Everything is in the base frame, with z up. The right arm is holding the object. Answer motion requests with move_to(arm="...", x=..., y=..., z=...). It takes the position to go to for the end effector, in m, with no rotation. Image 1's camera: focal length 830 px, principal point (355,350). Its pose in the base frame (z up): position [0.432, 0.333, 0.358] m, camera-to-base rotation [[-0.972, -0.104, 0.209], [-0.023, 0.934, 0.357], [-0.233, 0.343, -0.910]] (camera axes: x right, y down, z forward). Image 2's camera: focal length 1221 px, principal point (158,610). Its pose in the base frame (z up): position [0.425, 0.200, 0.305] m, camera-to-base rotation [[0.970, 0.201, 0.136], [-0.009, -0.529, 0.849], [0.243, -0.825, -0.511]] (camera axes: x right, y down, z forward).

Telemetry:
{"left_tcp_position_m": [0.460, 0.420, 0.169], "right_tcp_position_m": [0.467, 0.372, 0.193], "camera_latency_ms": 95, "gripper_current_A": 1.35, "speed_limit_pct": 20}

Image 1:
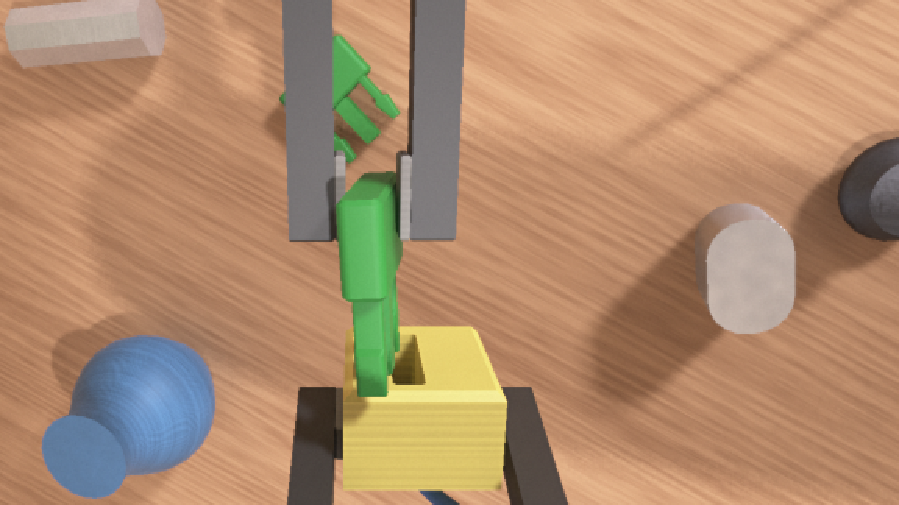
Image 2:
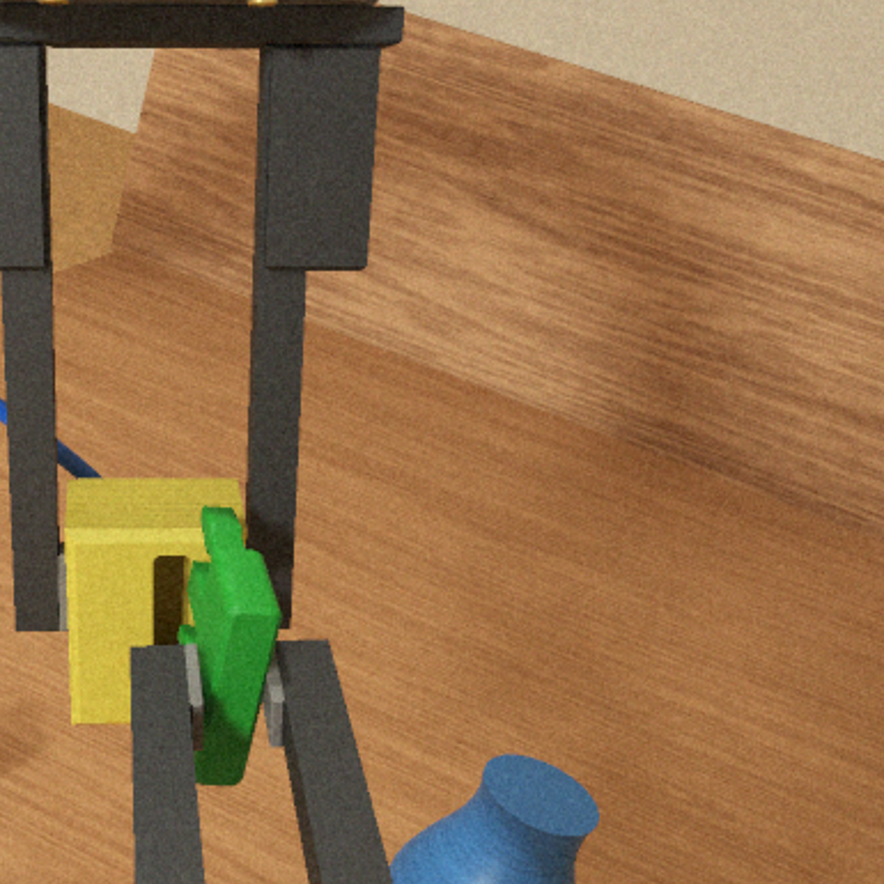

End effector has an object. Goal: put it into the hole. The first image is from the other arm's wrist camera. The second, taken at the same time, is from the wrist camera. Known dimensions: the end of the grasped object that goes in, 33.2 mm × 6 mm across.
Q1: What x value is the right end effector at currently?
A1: 0.467
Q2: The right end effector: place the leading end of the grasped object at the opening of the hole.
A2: move_to(arm="right", x=0.464, y=0.374, z=0.178)
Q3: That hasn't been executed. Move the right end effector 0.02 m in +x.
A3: move_to(arm="right", x=0.487, y=0.372, z=0.193)
